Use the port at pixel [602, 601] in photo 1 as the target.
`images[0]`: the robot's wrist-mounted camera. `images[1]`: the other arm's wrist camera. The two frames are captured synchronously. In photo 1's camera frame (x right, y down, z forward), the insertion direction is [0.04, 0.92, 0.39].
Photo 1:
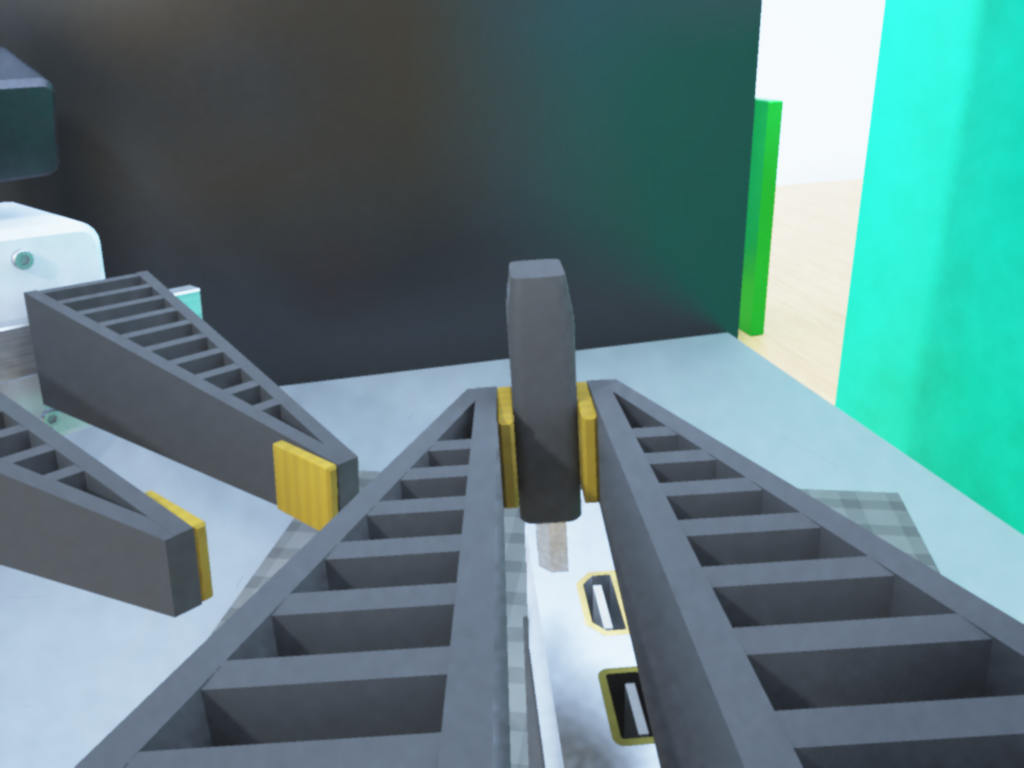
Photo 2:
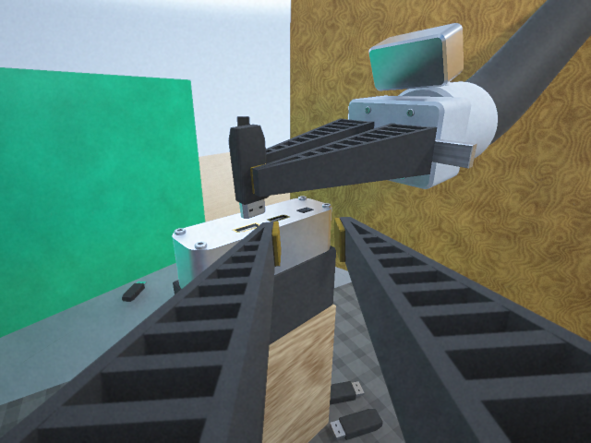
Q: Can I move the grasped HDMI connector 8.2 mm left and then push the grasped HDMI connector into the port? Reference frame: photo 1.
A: Not yet. That move goes the wrong way. Tilt the grasped HDMI connector's top 4° to the near side, pivoting on its tip. Roll it 3° counterclockwise, as seen from its top. Shift the grasped HDMI connector 8.2 mm right. Then guide it straight in.
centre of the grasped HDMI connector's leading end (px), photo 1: (551, 550)
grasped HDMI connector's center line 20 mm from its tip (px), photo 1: (545, 434)
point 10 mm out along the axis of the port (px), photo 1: (602, 550)
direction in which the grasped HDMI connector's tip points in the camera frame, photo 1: [0.06, 0.95, 0.32]
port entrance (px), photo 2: (247, 227)
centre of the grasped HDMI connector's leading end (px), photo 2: (254, 214)
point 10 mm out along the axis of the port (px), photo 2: (246, 211)
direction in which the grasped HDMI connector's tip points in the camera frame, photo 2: [0.04, 0.91, 0.42]
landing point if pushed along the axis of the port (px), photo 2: (255, 232)
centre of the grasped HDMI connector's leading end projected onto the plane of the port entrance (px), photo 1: (552, 602)
